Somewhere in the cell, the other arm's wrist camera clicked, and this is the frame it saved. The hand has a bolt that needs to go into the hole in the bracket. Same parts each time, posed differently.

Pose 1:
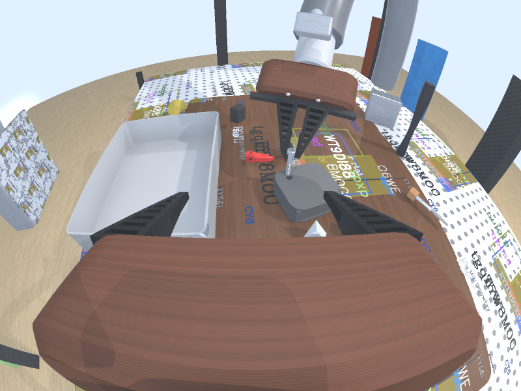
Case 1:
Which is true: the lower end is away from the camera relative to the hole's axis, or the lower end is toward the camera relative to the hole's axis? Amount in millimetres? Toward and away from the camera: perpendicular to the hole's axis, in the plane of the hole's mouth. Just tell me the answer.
4.5 mm away

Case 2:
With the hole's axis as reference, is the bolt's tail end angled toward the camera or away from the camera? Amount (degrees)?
0°
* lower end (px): (288, 173)
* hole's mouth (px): (289, 176)
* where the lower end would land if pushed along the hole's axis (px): (287, 173)
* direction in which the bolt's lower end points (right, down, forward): [-0.02, 0.64, 0.77]

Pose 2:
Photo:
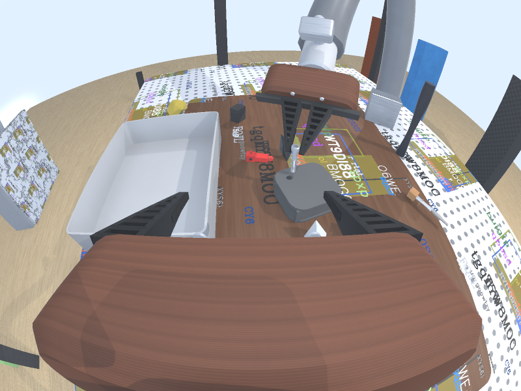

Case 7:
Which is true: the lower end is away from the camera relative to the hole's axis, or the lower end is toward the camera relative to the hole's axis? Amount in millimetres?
4.2 mm away

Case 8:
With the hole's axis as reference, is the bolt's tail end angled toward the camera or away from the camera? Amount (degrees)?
1° away
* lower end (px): (292, 171)
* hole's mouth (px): (289, 176)
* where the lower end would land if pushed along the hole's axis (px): (292, 174)
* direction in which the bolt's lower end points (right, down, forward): [0.02, 0.66, 0.75]

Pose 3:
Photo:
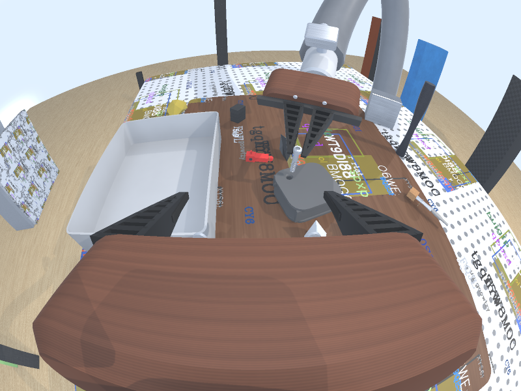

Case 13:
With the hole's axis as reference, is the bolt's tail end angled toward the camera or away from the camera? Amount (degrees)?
7° toward
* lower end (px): (292, 170)
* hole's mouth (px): (289, 176)
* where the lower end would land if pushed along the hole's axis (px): (291, 176)
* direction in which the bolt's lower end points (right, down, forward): [-0.05, 0.54, 0.84]

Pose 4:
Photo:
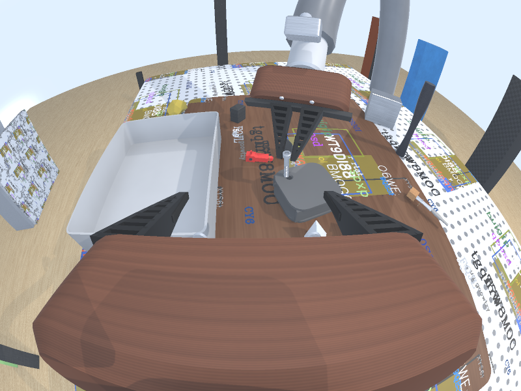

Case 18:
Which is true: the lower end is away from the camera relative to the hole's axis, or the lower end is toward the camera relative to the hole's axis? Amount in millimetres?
0.5 mm away

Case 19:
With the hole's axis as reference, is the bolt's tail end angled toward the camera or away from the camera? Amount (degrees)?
4° toward
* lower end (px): (286, 175)
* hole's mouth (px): (289, 176)
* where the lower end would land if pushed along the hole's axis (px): (286, 176)
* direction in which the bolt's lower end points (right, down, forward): [0.07, 0.60, 0.80]

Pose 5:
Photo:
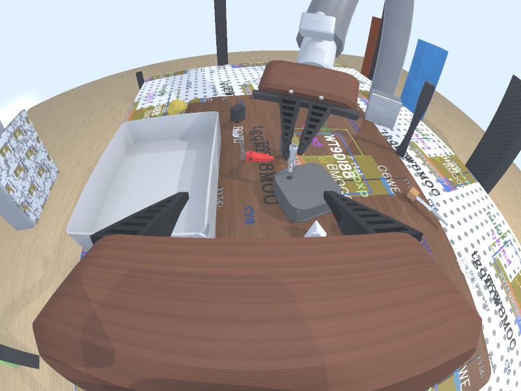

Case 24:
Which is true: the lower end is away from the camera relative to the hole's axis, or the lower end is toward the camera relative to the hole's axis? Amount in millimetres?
0.4 mm toward

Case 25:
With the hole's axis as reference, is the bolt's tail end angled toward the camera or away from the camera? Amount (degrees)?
2° toward
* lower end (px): (290, 170)
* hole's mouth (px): (289, 176)
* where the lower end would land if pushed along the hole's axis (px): (289, 177)
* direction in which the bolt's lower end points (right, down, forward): [0.00, 0.61, 0.79]
